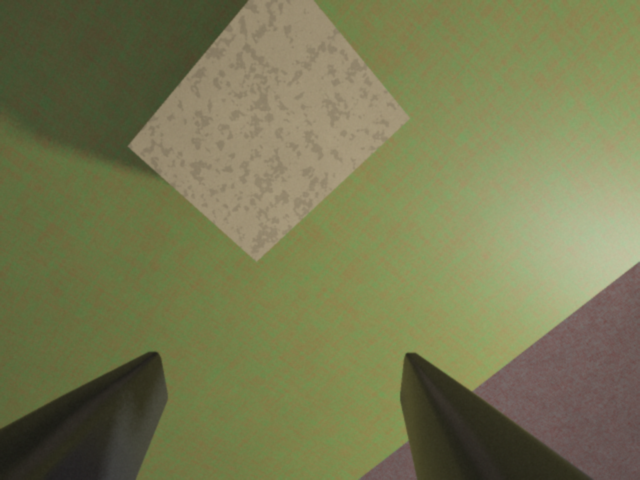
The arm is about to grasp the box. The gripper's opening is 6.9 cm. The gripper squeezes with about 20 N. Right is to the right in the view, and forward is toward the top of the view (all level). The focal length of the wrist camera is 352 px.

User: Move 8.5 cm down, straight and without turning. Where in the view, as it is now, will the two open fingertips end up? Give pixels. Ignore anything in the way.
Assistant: (232, 258) and (365, 259)

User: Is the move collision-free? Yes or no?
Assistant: Yes

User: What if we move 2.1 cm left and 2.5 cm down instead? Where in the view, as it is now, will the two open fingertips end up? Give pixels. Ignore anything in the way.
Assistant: (135, 325) and (327, 326)

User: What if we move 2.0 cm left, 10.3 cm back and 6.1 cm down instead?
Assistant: (202, 446) and (327, 446)
